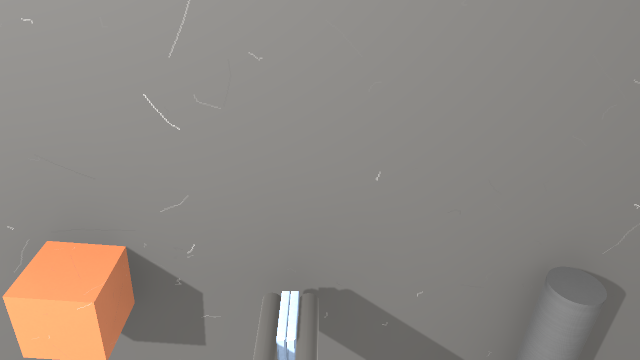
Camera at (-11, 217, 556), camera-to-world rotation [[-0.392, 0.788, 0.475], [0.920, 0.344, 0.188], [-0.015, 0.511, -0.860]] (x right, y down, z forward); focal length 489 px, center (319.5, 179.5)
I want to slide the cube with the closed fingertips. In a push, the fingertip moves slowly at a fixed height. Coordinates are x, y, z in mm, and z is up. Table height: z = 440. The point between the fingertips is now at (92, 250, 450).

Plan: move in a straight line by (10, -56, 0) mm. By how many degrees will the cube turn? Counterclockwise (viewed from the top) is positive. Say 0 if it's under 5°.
23
